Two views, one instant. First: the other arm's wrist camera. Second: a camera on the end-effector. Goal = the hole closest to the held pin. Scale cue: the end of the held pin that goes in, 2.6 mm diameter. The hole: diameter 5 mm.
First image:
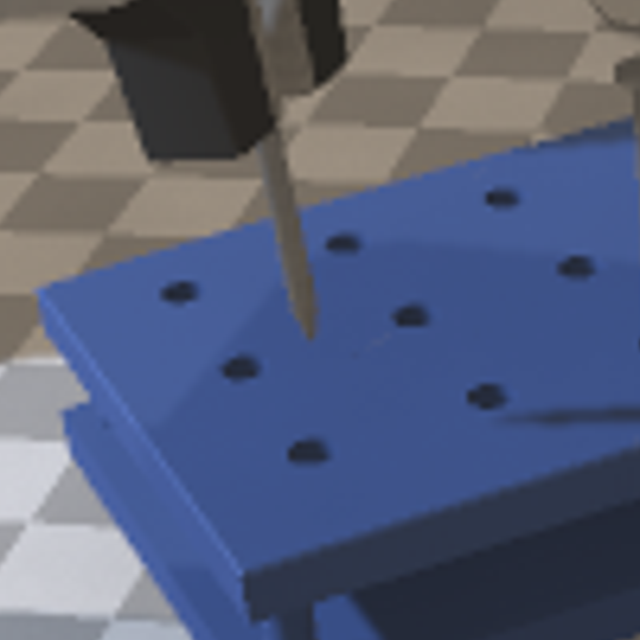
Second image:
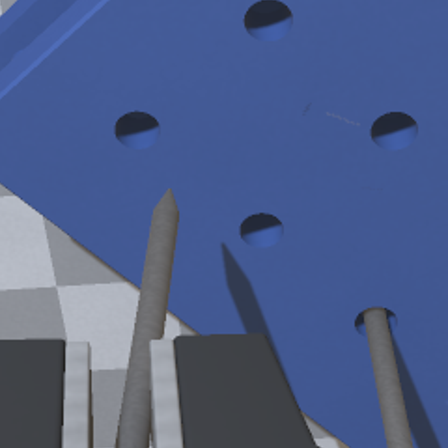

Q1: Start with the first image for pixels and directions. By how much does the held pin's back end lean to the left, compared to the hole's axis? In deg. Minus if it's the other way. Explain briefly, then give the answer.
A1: Tip at (312, 342)
20 mm back along its center line: (274, 168)
If it were straight, that would be at (285, 160)
The difference has a component of 12.1 px to the left
At about 10.72 px/mm, that's 12.1 / 10.72 = 1.1 mm
Its back end leans asin(1.1 / 20) = 3° that way, so its tip points to the right
Answer: 3
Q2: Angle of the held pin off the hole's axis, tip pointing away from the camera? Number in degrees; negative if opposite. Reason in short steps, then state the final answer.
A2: If it were straight, the held pin would be seen about 61° from end-on
It's seen about 57° from end-on
Its back end leans 61 - 57 = 4° nearer to the camera, so its tip points further from the camera
Answer: 4
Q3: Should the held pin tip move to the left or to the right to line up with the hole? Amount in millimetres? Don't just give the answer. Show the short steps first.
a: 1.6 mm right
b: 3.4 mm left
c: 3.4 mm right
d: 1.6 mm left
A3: Tip at (312, 342), hole at (311, 451)
Gap along the axis ≈ 10.4 mm
Pushed straight in, it lands at (325, 432)
Its miss has a component of 16.2 px to the right
Scale that way ≈ 10.14 px/mm
Offset = 16.2 / 10.14 = 1.6 mm
Answer: d
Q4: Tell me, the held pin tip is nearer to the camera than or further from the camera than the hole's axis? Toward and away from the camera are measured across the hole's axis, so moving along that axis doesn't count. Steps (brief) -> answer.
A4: The first image: tip at (312, 342), hole at (311, 451)
The second image: tip at (169, 189), hole at (137, 130)
Let g be the gap along the axis, d the offset away from the first image's camera, and s the offset to the right in the first image
s ≈ 1.6 mm
In the first image it looks 10.5 mm out along the axis: 0.85 g + 0.52 d = 10.5
In the second image it looks 3.6 mm across the axis (right is positive): 0.85 d + 0.52 s = 3.6
Solving: g = 10.4 mm, d = 3.3 mm
Answer: Further
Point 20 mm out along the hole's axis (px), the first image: (285, 274)
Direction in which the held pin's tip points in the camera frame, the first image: [0.16, 0.69, 0.71]
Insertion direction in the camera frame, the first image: [0.11, 0.74, 0.66]
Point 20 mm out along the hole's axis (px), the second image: (131, 254)
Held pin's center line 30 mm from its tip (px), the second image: (136, 418)
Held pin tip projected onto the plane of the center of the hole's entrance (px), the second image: (170, 129)
